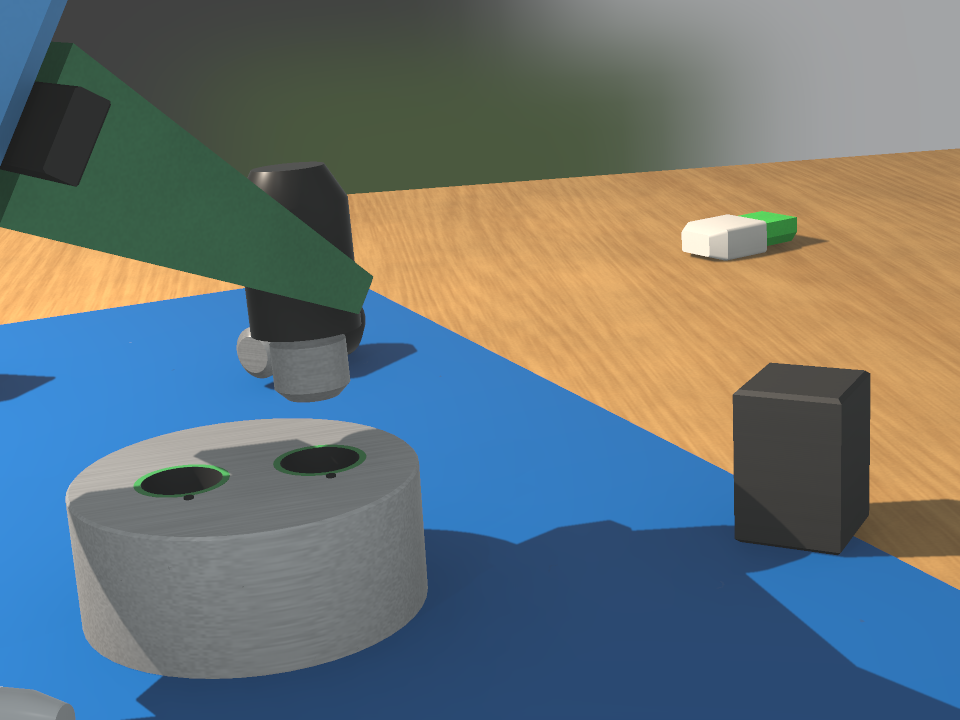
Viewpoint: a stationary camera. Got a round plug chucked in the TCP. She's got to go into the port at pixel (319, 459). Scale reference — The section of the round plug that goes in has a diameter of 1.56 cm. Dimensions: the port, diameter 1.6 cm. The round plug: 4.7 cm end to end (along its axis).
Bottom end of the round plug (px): (313, 395)
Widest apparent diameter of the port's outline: 80 px
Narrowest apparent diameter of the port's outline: 26 px
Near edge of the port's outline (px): (321, 473)
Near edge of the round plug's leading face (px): (314, 401)
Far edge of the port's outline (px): (318, 447)
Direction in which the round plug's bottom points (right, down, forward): [0.09, 0.97, 0.23]
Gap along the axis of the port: 10.4 mm
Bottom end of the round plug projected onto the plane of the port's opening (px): (317, 443)
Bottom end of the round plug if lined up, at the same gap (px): (315, 410)

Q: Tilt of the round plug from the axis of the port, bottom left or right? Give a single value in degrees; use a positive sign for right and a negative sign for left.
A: 1

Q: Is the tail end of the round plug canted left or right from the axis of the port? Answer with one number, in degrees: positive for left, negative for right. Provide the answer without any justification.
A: 1

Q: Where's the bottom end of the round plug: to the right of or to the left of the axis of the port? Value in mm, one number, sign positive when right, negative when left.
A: -0.1

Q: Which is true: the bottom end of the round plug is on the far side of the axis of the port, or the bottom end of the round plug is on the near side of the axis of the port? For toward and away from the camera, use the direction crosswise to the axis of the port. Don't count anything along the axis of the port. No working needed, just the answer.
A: Far side

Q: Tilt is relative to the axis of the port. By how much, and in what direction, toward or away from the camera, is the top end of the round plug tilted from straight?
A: 3° away from the camera
